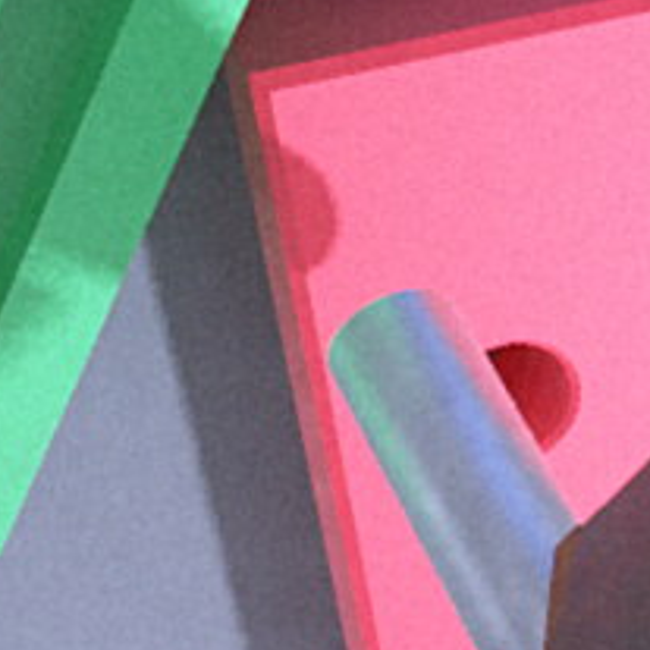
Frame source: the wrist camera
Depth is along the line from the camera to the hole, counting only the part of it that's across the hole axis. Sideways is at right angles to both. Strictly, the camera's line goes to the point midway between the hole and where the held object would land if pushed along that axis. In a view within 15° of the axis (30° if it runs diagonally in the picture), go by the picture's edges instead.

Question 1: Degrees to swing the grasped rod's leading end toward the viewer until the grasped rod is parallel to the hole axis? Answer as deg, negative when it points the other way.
-21
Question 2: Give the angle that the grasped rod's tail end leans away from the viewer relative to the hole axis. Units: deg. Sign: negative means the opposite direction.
+21
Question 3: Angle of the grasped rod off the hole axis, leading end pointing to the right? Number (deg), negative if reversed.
-1
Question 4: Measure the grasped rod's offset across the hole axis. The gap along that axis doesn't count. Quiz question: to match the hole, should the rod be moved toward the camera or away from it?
Away from it
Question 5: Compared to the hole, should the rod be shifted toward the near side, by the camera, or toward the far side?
Toward the far side, 15.1 mm.
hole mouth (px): (511, 404)
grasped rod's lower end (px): (393, 340)
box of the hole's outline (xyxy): [447, 346, 573, 460]
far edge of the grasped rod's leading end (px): (414, 378)
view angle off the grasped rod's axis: 53 degrees
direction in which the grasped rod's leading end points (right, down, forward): [-0.45, -0.75, 0.48]
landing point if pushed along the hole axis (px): (360, 275)
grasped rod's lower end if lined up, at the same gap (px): (549, 471)
